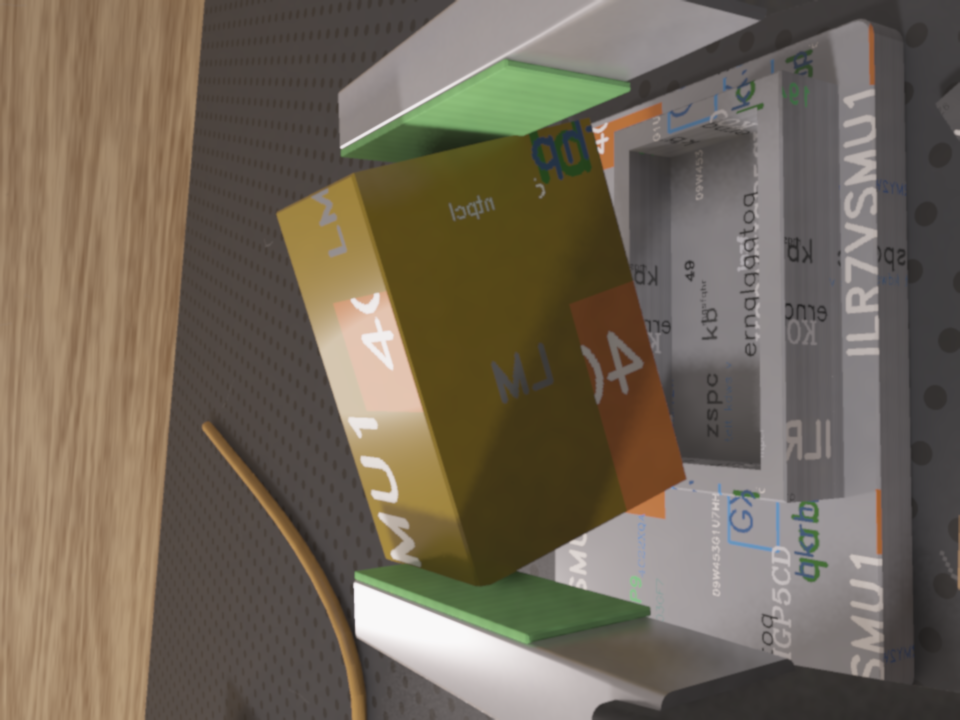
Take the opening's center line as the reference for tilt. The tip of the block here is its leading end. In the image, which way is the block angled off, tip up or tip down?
Tip up
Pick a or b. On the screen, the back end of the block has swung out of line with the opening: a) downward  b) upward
a
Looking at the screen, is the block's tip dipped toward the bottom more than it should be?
No
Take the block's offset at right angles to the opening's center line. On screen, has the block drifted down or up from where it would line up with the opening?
Down
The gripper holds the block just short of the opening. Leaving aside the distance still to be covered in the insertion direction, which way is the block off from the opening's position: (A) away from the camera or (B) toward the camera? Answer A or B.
B
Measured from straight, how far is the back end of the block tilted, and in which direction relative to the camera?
2°, toward the camera
